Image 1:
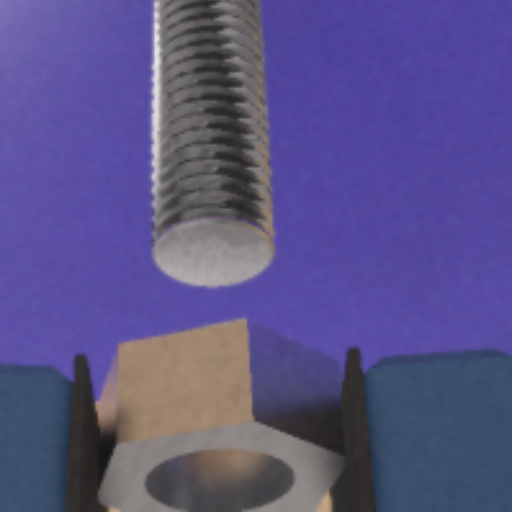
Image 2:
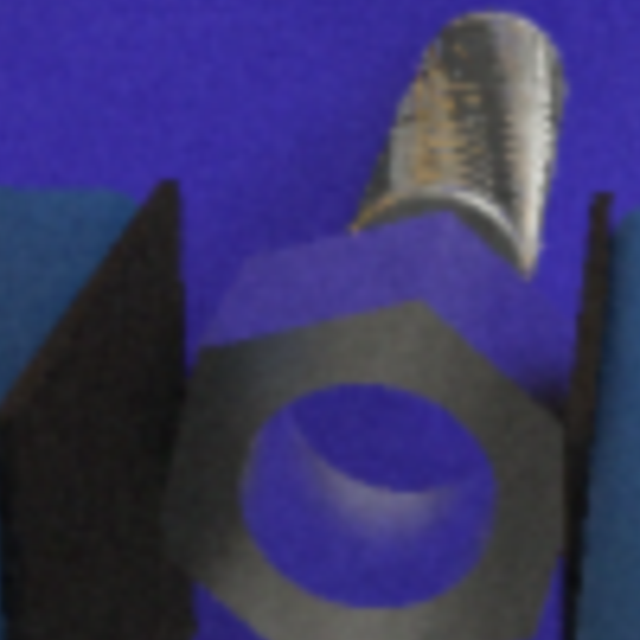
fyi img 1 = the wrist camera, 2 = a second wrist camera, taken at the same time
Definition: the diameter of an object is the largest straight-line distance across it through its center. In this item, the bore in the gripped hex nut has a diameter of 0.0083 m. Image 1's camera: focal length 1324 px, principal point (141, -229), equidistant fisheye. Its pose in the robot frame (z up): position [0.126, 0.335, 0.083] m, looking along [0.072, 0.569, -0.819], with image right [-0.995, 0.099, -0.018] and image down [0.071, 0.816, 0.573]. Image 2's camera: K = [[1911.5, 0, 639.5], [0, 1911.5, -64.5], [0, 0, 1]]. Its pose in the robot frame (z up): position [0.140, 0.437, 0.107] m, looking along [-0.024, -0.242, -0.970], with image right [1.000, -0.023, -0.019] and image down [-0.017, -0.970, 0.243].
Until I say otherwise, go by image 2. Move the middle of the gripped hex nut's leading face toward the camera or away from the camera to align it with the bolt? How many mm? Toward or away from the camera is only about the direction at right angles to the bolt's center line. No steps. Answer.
Toward, 0.1 mm
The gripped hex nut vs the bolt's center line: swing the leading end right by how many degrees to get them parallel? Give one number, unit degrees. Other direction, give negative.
0
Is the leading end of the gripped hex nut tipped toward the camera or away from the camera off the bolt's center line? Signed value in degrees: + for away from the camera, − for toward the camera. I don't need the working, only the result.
-3
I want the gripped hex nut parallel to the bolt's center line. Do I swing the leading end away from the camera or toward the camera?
Away
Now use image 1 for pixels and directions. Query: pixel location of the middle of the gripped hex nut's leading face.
(216, 382)
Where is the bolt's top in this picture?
(213, 255)
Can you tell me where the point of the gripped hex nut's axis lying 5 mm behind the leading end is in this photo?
(218, 455)
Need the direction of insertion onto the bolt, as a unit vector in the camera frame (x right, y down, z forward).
[0.02, -0.57, 0.82]
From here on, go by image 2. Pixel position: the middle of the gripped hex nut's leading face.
(402, 390)
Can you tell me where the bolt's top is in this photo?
(434, 278)
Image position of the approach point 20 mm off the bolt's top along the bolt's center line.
(351, 554)
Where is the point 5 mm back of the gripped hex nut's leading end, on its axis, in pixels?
(378, 467)
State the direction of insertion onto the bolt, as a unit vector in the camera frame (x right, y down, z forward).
[0.02, -0.24, 0.97]
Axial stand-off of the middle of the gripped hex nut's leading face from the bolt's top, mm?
9.3 mm
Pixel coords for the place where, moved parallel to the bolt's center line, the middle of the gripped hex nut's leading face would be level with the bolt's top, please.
(434, 281)
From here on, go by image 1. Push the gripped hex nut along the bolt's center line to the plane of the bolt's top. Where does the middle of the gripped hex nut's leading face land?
(213, 254)
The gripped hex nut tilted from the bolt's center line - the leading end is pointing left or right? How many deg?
Left, 1°
